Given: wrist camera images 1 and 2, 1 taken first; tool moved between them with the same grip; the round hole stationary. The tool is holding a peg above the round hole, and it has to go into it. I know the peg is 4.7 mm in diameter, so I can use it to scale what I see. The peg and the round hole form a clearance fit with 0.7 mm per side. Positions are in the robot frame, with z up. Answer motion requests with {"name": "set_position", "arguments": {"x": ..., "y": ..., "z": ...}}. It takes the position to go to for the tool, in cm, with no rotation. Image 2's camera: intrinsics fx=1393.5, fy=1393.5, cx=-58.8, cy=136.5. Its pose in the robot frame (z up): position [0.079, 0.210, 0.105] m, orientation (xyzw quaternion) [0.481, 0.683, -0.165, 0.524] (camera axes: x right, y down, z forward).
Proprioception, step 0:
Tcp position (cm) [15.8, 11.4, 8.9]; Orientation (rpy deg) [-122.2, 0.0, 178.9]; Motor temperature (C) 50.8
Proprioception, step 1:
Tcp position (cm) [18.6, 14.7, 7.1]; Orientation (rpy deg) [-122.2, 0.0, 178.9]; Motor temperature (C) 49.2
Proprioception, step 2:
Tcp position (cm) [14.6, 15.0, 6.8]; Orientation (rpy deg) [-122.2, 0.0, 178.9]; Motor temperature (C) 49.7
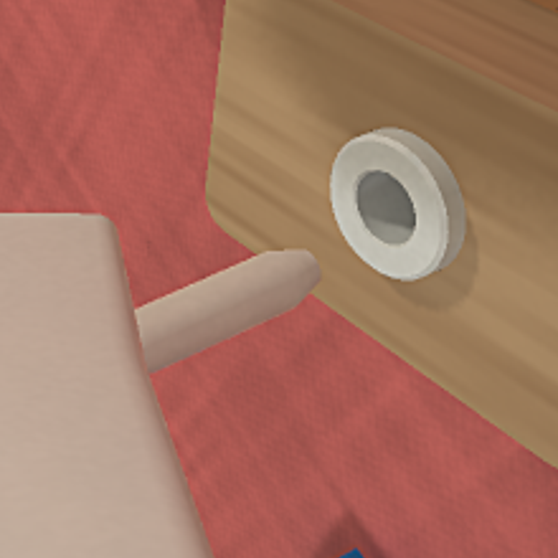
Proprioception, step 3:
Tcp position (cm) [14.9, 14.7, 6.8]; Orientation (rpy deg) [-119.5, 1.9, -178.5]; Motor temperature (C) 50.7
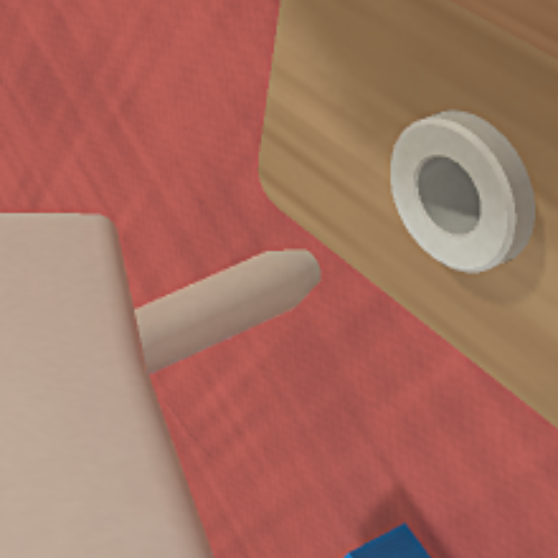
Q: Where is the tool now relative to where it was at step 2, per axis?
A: [0.3, -0.3, 0.0]

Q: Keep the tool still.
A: {"name": "set_position", "arguments": {"x": 14.9, "y": 14.7, "z": 6.8}}
